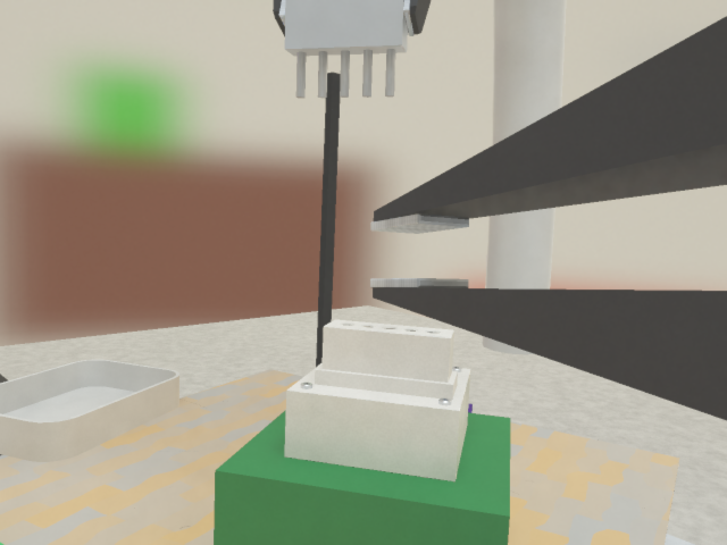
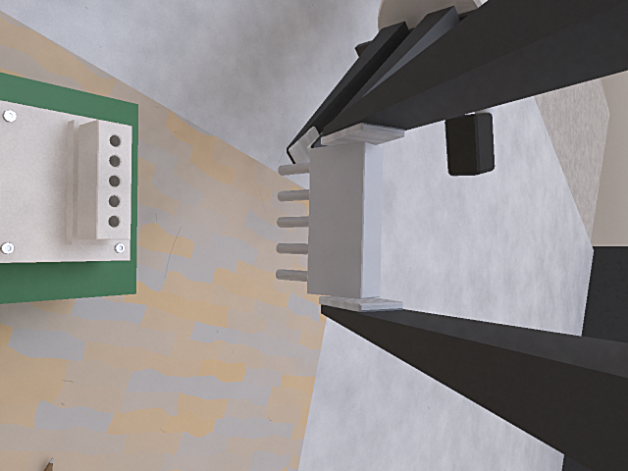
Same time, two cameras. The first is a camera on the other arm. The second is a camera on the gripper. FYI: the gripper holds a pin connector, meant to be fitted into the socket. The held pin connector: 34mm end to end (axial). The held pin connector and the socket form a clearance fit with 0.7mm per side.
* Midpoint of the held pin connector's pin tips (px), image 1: [344, 96]
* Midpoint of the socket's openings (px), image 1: [389, 327]
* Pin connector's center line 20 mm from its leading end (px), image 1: [345, 37]
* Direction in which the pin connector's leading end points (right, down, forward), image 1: [-0.03, 0.99, 0.10]
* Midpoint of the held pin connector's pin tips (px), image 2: [280, 222]
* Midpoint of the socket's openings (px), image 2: [115, 181]
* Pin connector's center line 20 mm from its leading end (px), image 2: [331, 221]
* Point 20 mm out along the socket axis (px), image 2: [142, 176]
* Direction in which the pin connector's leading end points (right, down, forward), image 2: [-0.76, 0.00, 0.65]
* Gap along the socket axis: 81.3 mm
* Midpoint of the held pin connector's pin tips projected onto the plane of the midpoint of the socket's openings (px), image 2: [137, 227]
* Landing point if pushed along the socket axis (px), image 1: [334, 328]
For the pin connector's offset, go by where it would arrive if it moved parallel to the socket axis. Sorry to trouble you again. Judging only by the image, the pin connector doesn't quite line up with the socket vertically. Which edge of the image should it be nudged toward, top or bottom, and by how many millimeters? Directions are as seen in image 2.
Top, 19.2 mm
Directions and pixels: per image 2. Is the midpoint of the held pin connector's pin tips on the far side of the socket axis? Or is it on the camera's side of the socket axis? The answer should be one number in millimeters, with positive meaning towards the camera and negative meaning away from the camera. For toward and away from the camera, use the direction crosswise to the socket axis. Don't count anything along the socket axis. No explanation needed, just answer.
-7.4
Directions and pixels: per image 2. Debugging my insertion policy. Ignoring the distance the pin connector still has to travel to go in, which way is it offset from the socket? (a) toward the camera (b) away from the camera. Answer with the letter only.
b
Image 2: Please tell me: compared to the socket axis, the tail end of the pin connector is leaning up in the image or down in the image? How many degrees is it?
0.7° down
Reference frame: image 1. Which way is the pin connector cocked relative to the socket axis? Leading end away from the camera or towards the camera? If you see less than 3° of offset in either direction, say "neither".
neither
